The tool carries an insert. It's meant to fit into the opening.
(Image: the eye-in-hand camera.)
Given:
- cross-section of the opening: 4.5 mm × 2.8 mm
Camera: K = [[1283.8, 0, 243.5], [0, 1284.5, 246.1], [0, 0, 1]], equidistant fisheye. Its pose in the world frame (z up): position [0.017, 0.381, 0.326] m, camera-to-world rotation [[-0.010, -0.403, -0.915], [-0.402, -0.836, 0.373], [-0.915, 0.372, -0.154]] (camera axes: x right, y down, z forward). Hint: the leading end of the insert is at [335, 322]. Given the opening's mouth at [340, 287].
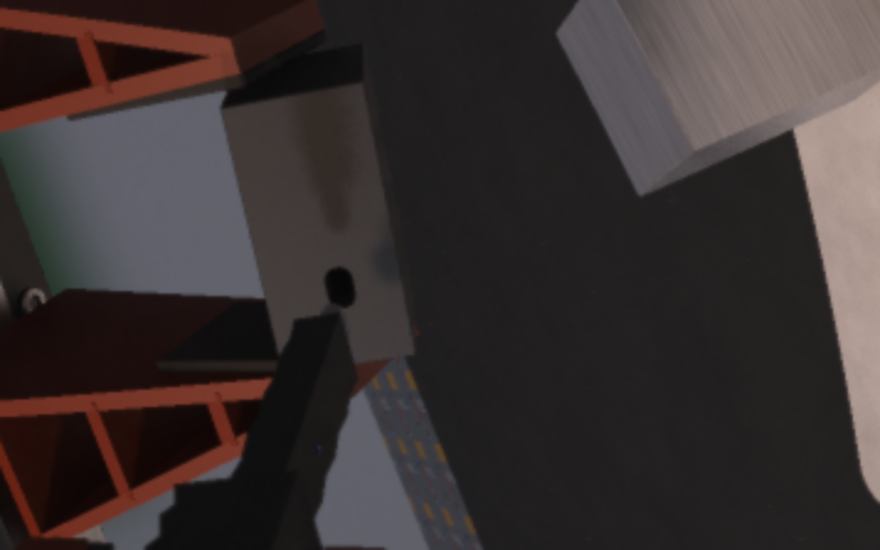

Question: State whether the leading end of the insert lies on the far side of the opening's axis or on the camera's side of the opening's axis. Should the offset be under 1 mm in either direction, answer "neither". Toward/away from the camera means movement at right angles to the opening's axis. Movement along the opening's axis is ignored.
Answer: neither

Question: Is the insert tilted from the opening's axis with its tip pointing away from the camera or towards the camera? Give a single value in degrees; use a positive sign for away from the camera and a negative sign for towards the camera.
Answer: -1.9

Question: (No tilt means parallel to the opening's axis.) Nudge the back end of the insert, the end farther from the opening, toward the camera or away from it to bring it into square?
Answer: Toward the camera

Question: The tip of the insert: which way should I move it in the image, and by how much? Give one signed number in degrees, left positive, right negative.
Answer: 6.9°

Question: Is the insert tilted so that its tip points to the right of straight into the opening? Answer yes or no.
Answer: yes

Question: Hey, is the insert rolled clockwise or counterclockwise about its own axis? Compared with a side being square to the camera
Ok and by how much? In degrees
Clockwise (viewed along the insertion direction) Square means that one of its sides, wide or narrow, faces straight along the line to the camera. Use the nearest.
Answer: 30.9 deg counterclockwise

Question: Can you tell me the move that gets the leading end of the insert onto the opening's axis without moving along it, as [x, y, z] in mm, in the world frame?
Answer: [0.1, 0.0, -0.2]

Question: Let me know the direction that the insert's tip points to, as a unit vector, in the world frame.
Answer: [-0.66, 0.57, -0.48]

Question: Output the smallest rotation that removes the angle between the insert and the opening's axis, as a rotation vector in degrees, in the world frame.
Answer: [5, 5, -1]

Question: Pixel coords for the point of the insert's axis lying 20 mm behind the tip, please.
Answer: [296, 434]

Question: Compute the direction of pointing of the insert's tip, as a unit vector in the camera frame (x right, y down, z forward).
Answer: [0.22, -0.39, 0.89]

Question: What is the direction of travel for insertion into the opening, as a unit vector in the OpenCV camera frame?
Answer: [0.10, -0.37, 0.92]

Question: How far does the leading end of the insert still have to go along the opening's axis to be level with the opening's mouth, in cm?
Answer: 0.75 cm

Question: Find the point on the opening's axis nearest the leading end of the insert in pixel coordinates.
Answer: [338, 320]

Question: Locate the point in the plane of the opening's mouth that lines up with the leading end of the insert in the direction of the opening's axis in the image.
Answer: [338, 289]
